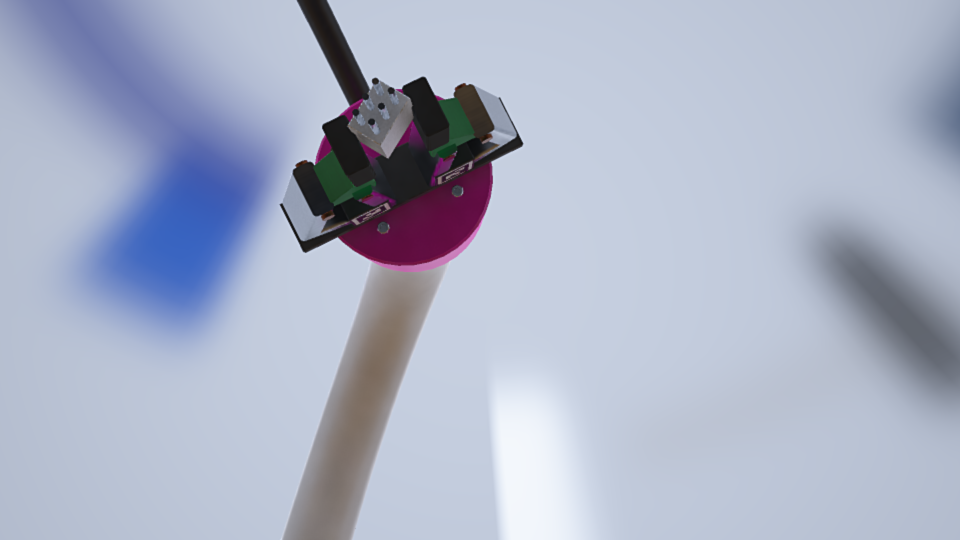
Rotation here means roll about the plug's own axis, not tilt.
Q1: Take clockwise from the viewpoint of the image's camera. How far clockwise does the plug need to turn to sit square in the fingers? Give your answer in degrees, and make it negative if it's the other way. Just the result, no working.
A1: 31.9

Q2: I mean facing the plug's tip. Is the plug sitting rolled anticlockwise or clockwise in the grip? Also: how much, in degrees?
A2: Anticlockwise, 31.9°

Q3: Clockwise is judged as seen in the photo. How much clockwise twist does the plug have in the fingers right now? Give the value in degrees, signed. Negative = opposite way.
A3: -31.9
